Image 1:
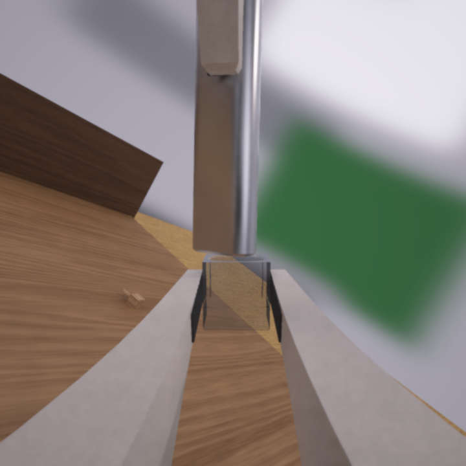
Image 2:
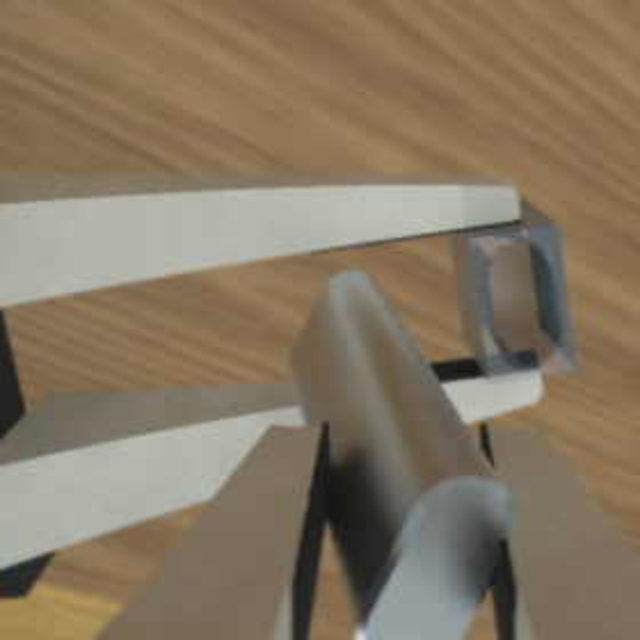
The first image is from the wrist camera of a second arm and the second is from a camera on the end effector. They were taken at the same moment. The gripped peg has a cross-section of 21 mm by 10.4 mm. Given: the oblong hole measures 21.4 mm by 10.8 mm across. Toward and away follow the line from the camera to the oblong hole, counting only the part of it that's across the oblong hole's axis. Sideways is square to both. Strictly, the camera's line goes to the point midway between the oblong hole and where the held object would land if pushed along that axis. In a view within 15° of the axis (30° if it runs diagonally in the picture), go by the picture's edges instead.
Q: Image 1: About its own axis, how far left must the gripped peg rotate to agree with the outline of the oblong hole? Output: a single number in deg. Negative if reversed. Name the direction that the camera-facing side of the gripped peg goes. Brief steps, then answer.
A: Across its tip, its midline runs from (199, 249) to (250, 255)
Matched to the oblong hole, that would run from (190, 251) to (255, 253)
So it's rolled about 35° left
Answer: -35
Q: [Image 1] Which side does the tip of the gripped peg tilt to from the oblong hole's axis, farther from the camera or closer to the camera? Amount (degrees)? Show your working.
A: If it were straight, the gripped peg would be seen about 79° from end-on
It's seen about 82° from end-on
Its rear end leans 82 - 79 = 3° farther from the camera, so its tip points closer to the camera
Answer: 3° closer
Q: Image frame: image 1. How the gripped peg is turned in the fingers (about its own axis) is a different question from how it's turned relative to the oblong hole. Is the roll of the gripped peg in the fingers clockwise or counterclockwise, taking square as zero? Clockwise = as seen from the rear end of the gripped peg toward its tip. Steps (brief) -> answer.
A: Across its tip, its midline runs from (199, 249) to (250, 255)
Square in the fingers, that would run from (192, 251) to (255, 253)
So it's rolled about 27° clockwise
Answer: clockwise
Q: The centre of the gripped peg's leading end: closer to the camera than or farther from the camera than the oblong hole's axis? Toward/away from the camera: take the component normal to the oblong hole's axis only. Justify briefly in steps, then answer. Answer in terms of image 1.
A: Image 1: tip at (223, 252), oblong hole at (236, 257)
Image 2: tip at (336, 330), oblong hole at (524, 305)
Let g be the gap along the axis, d the offset away from image 1's camera, and s the offset to the right in image 1
s ≈ -4.5 mm
In image 1 it looks 1.6 mm out along the axis: 0.98 g + 0.21 d = 1.6
In image 2 it looks -25.2 mm across the axis (right is positive): 0.86 d - 0.51 s = -25.2
Solving: g = 8.5 mm, d = -32.0 mm
Answer: closer
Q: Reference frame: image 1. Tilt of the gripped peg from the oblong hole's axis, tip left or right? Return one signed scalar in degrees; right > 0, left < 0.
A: -1
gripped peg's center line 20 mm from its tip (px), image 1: (224, 184)
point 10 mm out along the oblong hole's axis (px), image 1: (236, 233)
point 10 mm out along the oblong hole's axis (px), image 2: (537, 321)
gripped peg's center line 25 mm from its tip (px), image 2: (357, 383)
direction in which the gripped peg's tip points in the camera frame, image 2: [-0.15, -0.22, 0.96]
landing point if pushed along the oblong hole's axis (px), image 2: (333, 316)
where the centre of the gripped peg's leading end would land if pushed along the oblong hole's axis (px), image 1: (223, 280)
